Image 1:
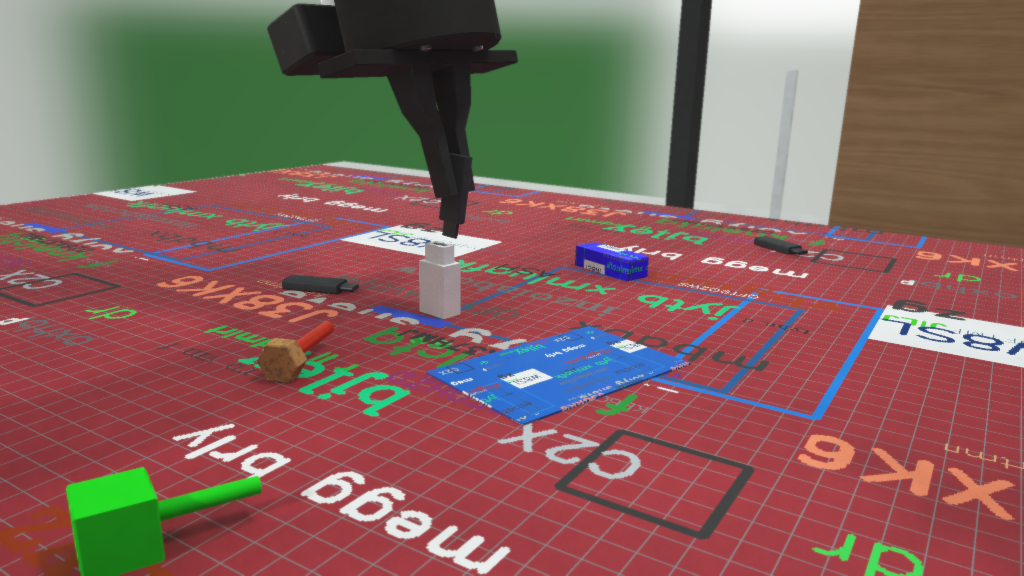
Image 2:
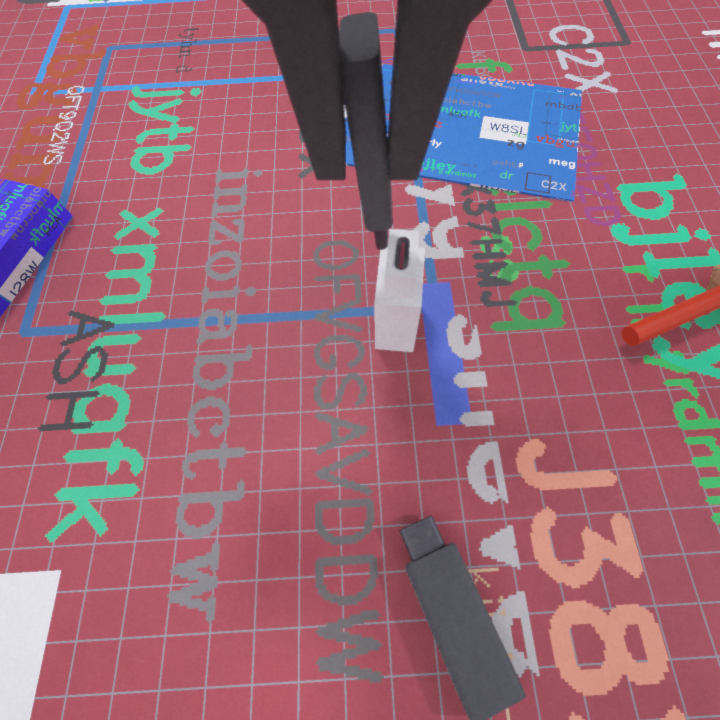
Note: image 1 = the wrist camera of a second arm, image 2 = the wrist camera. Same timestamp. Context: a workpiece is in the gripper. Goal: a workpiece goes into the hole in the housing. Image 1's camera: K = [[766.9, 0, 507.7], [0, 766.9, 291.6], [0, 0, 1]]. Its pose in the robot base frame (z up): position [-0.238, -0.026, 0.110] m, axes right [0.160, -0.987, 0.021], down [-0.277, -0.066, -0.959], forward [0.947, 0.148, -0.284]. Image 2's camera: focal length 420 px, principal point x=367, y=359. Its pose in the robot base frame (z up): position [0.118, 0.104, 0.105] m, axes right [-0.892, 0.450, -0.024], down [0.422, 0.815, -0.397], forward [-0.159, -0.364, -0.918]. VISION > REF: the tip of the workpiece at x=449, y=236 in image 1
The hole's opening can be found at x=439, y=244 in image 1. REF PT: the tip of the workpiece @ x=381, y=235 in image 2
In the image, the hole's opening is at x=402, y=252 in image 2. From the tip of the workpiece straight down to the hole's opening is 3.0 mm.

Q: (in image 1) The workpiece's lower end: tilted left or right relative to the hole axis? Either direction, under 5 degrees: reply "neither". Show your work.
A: Lower end at x=449, y=236
30 mm back along its center line: x=457, y=170
If it were straight, that would be at x=449, y=169
The difference has a component of 8.2 px right
At about 2.29 px/mm, that's 8.2 / 2.29 = 3.6 mm
Its upper end leans asin(3.6 / 30) = 7° that way, so its lower end points left
So: Left
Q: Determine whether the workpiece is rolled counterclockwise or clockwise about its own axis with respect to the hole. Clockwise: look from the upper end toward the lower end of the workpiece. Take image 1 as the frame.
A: Counterclockwise
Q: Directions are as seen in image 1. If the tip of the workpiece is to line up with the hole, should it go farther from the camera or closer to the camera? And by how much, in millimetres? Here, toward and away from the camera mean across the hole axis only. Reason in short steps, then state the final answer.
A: Image 1: lower end at x=449, y=236, hole at x=439, y=244
Image 2: lower end at x=381, y=235, hole at x=402, y=252
Let g be the gap along the axis, d the offset away from image 1's camera, and s the offset to the right in image 1
s ≈ 4.5 mm
In image 1 it looks 3.3 mm out along the axis: 0.97 g + 0.22 d = 3.3
In image 2 it looks 3.2 mm out along the axis: 0.61 g - 0.57 d + 0.55 s = 3.2
Solving: g = 3.0 mm, d = 1.9 mm
So: Closer, 1.9 mm
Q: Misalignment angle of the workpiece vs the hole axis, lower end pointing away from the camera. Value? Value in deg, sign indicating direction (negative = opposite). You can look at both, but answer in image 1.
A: -1
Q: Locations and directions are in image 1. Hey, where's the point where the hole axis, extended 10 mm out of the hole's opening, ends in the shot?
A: x=439, y=222
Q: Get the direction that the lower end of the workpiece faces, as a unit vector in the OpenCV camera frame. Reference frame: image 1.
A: [-0.14, 0.96, 0.25]
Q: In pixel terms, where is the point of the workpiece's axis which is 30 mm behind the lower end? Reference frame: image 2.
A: x=364, y=86
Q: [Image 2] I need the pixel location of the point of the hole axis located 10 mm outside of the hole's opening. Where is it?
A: x=405, y=219
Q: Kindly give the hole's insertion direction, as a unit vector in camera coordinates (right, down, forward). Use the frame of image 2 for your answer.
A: [0.02, 0.40, 0.92]
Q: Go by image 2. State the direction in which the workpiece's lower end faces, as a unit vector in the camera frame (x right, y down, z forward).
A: [0.12, 0.46, 0.88]
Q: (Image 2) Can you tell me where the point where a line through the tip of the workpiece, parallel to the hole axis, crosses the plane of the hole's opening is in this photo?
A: x=381, y=245
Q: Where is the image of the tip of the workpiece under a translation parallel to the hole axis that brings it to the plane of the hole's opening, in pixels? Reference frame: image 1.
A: x=449, y=243
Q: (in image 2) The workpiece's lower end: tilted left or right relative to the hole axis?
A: Right
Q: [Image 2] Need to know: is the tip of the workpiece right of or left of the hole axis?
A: Left
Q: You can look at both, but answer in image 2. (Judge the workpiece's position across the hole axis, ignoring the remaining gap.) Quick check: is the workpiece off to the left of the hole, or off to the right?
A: It's off to the left.
